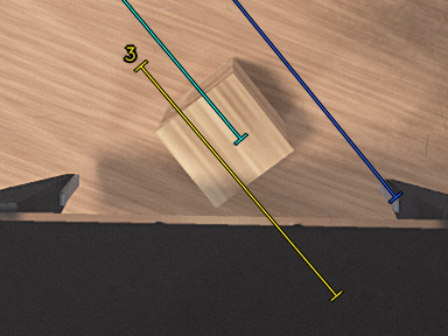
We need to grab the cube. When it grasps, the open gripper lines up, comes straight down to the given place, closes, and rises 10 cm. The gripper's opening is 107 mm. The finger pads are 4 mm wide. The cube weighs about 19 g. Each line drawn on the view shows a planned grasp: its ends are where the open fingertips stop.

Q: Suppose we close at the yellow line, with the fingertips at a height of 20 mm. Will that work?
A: Yes
